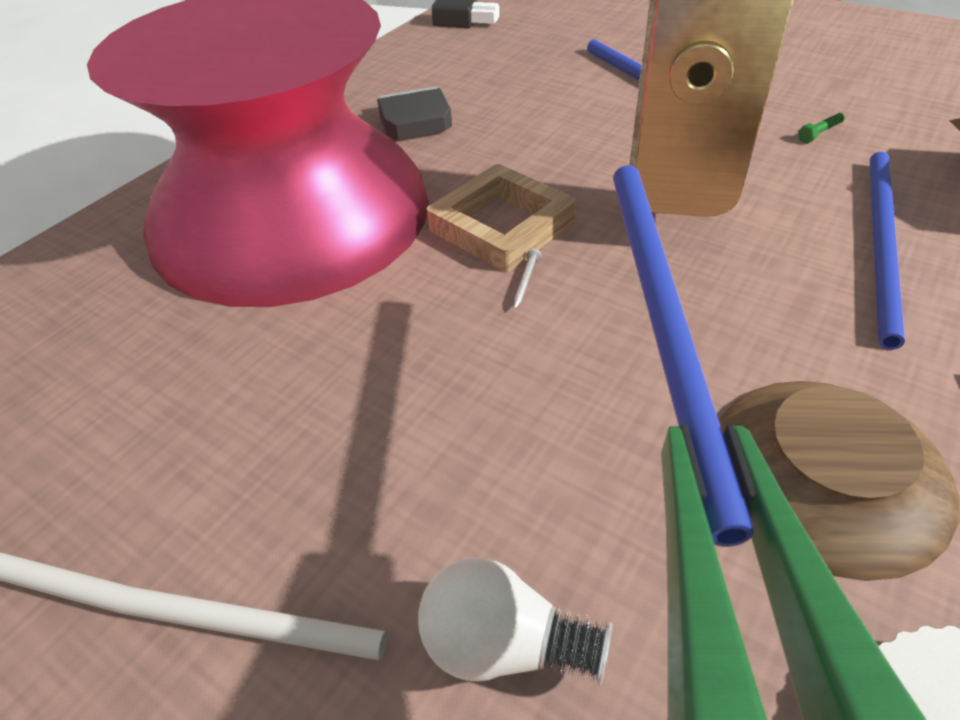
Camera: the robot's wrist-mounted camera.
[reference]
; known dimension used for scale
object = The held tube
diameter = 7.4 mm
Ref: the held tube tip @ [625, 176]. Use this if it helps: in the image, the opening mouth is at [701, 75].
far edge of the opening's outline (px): [700, 87]
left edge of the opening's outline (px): [688, 76]
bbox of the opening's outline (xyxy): [688, 63, 714, 87]
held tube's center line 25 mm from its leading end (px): [640, 226]
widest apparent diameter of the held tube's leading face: 27 px
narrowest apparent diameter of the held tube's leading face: 22 px
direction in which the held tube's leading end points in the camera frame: [0.00, -0.71, 0.71]
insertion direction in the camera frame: [0.19, -0.72, 0.66]
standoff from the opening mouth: 41.8 mm
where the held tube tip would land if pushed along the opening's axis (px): [632, 107]
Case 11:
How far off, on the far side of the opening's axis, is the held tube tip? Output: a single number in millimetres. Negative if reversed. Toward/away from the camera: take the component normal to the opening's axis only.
8.9
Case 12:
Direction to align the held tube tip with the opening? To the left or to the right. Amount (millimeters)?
20.9 mm right
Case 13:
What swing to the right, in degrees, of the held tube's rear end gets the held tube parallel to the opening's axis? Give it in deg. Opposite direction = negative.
-11.4
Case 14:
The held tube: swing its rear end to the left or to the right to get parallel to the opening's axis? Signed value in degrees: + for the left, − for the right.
11.4
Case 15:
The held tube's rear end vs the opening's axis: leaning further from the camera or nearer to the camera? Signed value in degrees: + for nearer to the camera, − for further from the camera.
0.7
